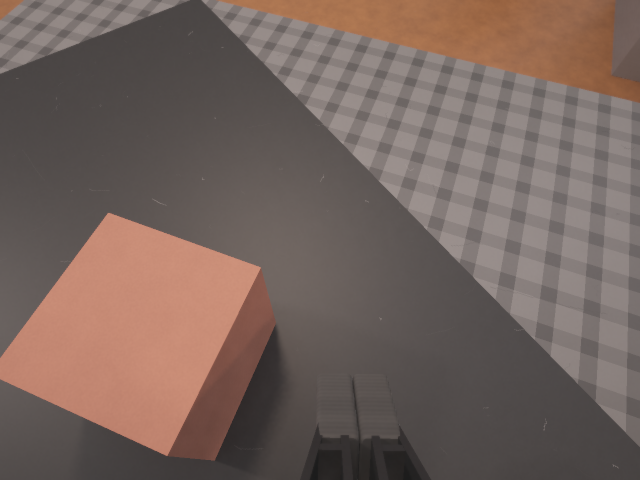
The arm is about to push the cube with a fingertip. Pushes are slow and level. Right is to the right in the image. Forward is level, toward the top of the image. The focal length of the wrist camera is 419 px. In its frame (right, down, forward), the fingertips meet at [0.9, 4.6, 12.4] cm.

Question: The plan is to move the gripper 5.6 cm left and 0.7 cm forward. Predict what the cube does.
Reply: It slides, and turns clockwise by about 15° (seen from above).
